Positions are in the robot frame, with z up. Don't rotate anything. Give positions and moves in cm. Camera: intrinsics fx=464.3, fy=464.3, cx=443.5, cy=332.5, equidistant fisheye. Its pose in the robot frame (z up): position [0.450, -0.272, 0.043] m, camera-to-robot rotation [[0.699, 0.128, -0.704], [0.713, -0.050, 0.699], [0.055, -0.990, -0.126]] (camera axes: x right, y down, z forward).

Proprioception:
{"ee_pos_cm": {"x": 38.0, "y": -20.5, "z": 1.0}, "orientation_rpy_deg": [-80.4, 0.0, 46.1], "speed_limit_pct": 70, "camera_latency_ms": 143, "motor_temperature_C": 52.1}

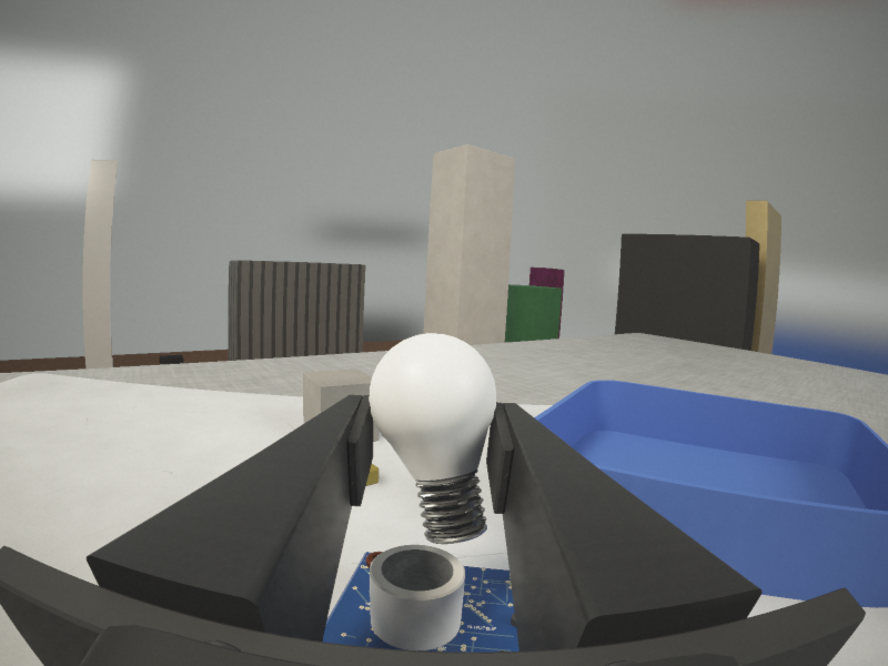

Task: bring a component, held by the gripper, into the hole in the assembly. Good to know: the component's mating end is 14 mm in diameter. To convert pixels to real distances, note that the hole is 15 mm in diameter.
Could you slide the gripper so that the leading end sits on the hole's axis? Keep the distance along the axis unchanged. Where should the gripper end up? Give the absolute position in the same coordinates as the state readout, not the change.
{"x": 37.9, "y": -21.5, "z": 1.0}
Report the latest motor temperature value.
52.1 C
